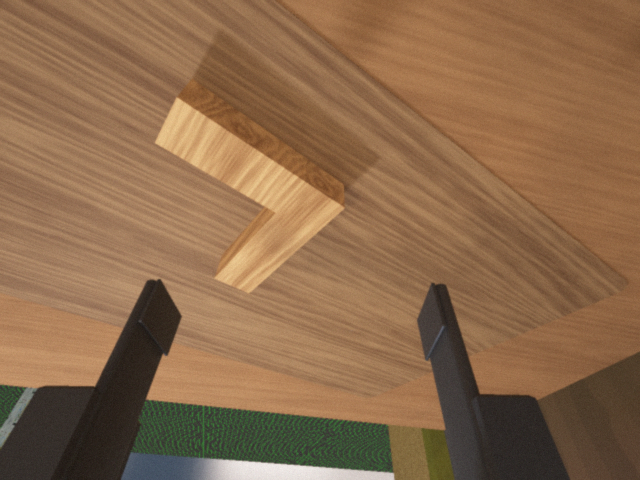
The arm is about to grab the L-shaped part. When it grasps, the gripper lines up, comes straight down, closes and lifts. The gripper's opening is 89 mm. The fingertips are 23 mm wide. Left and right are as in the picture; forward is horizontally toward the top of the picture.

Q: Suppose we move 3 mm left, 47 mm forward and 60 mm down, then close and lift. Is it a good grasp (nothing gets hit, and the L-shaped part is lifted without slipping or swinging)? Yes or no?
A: No
